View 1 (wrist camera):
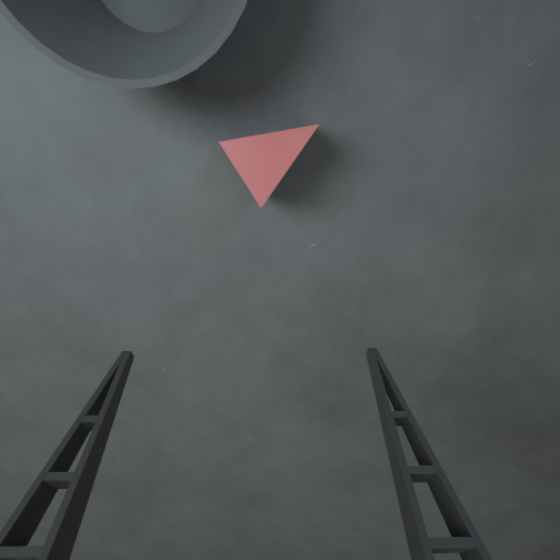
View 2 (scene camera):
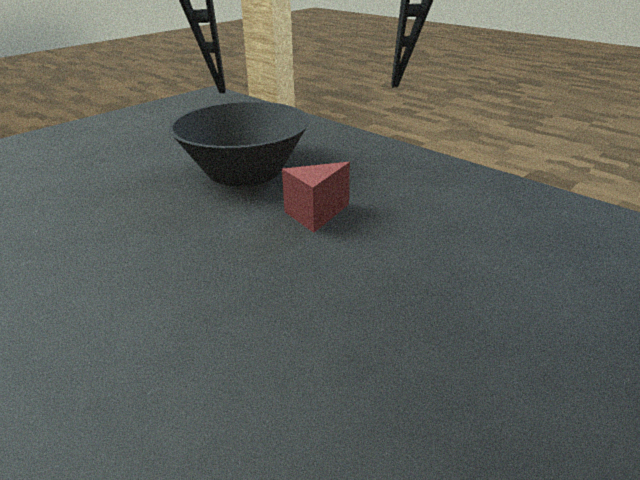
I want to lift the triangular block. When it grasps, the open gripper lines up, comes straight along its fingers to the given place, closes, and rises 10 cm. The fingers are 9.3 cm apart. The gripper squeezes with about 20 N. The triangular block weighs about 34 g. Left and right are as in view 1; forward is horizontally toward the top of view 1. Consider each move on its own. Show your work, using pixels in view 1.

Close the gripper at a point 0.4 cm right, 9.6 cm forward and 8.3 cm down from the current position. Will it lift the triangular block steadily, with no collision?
Open fingertips: (170, 97) and (352, 97)
Their height above the table: 3.6 cm
Way in: clear.
Between the pads: nothing. They close 0.9 cm to the side of it.
Answer: No.

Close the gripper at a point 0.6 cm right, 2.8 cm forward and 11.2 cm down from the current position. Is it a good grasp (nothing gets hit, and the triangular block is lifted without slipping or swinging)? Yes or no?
Open fingertips: (200, 216) and (337, 215)
Their height above the table: 0.7 cm
Way in: clear.
Between the pads: nothing. They close 1.1 cm to the side of it.
Answer: No
